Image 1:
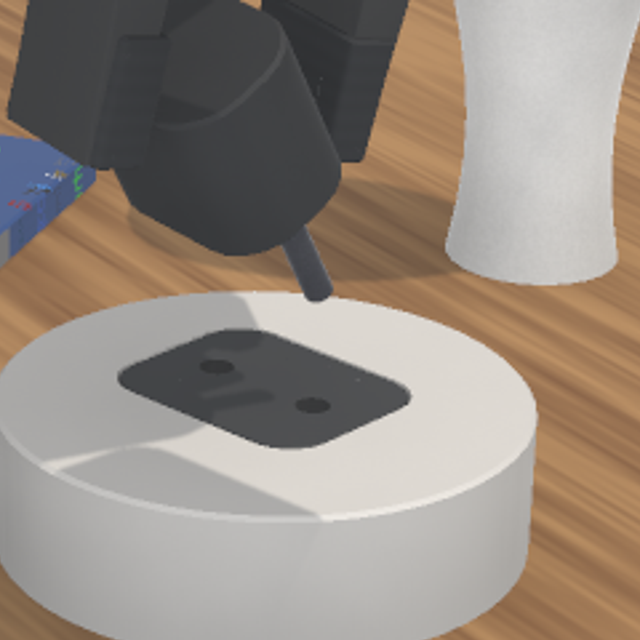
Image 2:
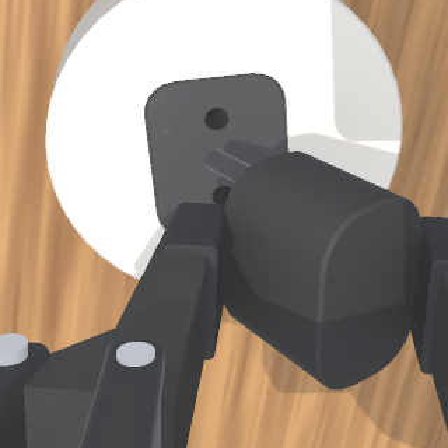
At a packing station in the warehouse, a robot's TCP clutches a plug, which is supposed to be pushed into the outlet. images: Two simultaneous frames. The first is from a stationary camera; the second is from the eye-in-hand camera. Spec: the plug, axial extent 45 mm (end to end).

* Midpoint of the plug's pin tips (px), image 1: (275, 269)
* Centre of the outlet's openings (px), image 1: (264, 385)
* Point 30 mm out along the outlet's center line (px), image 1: (268, 194)
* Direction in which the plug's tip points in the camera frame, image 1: [0.25, 0.58, 0.78]
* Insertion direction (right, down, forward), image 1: [-0.07, 0.87, 0.48]
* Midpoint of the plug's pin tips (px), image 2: (212, 202)
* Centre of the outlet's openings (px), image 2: (220, 158)
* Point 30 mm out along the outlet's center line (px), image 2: (236, 226)
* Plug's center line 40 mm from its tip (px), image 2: (351, 284)
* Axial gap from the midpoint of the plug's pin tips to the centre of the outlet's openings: 17 mm
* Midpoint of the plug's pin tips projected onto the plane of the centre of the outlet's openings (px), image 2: (205, 166)
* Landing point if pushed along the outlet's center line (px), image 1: (272, 376)
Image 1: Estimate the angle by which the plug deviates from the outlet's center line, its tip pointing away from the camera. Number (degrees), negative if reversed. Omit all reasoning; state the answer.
24
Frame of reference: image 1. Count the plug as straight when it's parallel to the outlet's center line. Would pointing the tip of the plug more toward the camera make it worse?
No
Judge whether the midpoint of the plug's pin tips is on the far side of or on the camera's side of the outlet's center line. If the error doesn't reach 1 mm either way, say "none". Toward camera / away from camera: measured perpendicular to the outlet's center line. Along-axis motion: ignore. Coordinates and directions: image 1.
Far side
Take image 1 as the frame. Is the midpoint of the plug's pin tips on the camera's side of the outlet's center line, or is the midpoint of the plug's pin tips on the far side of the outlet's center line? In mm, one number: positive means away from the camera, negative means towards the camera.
4
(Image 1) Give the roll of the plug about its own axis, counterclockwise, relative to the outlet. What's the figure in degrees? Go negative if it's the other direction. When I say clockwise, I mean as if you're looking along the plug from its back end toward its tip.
-6
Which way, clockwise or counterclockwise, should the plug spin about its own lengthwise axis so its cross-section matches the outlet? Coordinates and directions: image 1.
Counterclockwise
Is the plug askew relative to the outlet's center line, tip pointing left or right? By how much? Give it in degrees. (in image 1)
Right, 19 deg
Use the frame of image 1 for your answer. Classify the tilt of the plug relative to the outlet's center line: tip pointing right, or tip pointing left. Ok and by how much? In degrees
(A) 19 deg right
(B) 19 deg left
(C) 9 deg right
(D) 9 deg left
A
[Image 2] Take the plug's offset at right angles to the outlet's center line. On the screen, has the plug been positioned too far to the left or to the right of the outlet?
It has been positioned too far to the left.
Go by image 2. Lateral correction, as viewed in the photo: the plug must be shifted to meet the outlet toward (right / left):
Right
